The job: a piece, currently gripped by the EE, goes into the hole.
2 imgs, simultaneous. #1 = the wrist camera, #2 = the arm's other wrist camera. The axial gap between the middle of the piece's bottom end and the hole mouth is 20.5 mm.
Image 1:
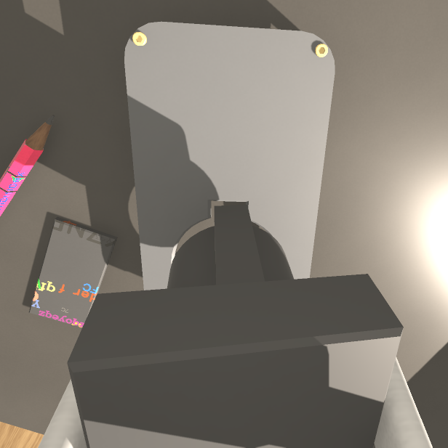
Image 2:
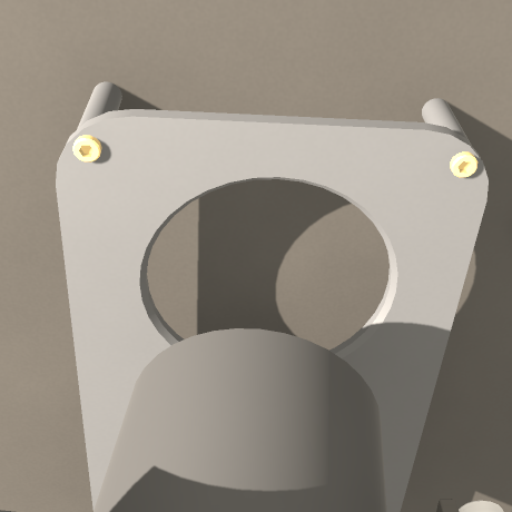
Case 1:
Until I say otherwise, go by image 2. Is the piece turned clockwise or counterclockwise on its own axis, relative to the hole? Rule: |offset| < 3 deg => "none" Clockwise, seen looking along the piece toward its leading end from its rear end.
none

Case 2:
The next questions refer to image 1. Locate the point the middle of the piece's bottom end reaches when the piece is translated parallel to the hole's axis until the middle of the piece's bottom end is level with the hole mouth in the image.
(233, 240)

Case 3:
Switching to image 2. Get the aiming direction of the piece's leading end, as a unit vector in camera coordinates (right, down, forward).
[0.08, -0.53, 0.84]

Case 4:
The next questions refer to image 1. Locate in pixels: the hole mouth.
(227, 263)

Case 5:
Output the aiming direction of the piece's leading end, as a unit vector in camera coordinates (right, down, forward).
[-0.17, -0.36, 0.92]

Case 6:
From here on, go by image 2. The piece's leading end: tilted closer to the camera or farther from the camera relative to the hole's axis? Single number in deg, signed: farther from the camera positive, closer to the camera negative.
1

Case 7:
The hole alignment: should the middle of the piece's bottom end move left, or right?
Right

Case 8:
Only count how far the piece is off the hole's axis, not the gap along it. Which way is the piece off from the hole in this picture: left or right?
left

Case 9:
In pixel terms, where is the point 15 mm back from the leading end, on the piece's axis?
(243, 506)

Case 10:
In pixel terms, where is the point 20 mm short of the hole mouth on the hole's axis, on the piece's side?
(273, 372)

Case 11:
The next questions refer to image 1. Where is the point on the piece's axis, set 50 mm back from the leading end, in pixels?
(244, 435)

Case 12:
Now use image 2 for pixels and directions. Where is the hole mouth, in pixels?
(269, 287)

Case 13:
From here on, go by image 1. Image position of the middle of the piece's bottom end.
(230, 274)

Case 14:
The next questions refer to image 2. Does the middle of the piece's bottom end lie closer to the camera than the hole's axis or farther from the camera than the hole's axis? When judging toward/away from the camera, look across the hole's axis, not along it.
Farther

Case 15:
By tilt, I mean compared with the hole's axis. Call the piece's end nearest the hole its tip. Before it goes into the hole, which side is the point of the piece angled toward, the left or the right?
It's angled toward the right.

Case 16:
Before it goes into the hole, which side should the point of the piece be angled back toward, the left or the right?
It should be angled back toward the left.

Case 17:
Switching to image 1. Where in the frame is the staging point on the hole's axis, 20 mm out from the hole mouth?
(223, 298)

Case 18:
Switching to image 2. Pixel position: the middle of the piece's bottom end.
(254, 423)

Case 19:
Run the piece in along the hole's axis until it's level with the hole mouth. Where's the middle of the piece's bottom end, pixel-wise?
(252, 333)

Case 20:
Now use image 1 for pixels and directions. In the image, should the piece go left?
Yes

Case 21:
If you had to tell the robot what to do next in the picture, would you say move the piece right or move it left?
I'd say move it left.
